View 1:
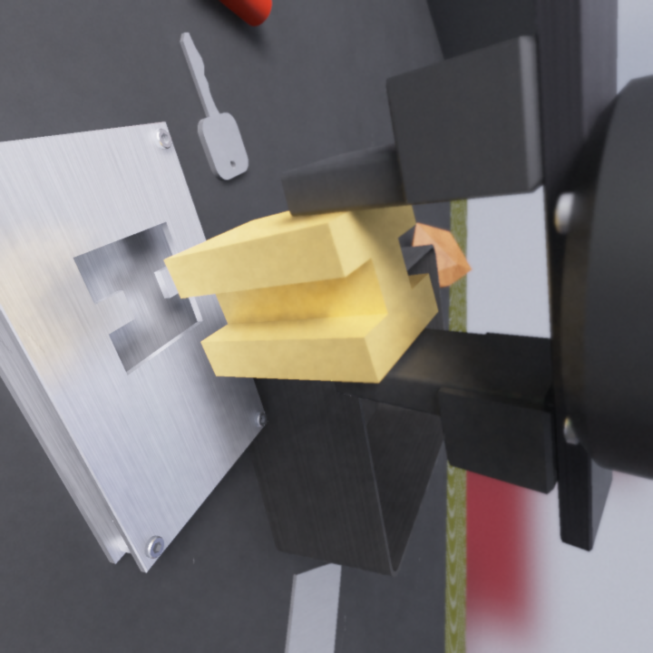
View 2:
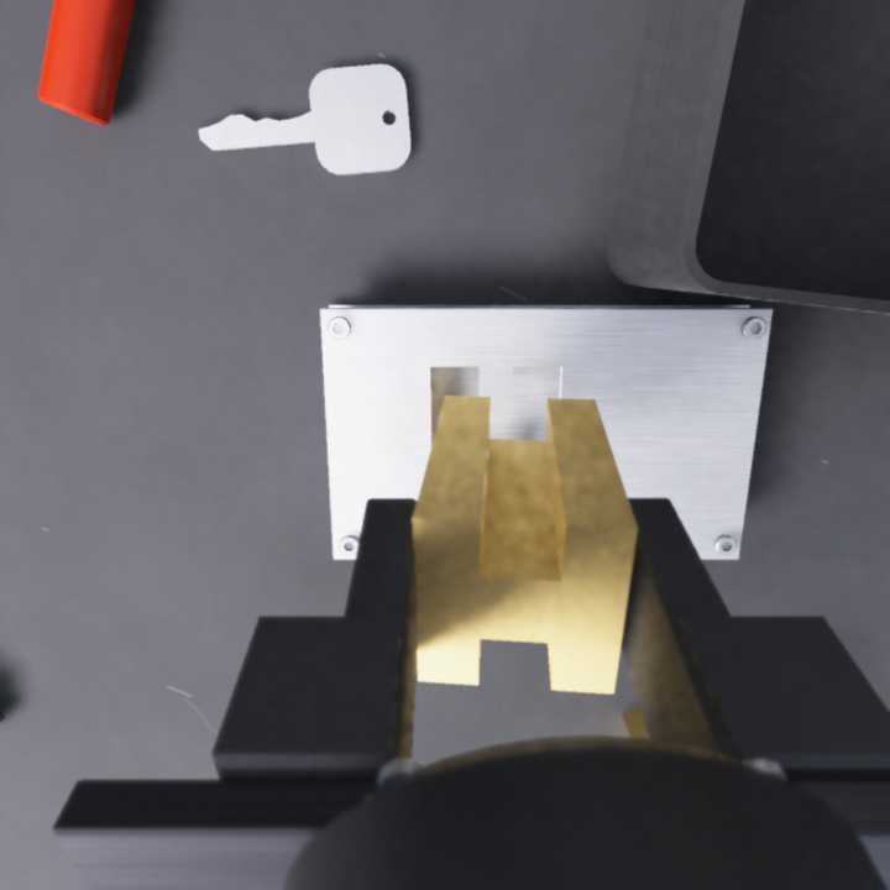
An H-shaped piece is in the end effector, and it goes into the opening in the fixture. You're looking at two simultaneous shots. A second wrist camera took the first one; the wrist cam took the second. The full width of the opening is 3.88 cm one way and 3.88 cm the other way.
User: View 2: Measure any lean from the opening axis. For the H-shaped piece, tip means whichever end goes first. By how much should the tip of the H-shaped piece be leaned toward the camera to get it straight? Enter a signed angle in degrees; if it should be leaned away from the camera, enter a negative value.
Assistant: -8°
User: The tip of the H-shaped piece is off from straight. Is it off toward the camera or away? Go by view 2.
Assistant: toward
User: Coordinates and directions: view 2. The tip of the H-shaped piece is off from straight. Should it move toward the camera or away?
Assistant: away
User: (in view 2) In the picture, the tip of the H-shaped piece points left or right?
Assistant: right
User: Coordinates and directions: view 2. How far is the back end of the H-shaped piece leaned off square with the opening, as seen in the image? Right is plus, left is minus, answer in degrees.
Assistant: -8°
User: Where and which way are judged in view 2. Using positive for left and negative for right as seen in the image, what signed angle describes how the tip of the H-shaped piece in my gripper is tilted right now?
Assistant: -8°
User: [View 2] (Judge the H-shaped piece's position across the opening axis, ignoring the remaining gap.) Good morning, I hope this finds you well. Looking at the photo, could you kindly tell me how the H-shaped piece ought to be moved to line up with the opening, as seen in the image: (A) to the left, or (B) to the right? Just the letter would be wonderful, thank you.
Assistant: A
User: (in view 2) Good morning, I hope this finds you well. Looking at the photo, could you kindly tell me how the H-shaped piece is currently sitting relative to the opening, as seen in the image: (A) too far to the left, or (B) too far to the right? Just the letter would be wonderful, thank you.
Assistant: B
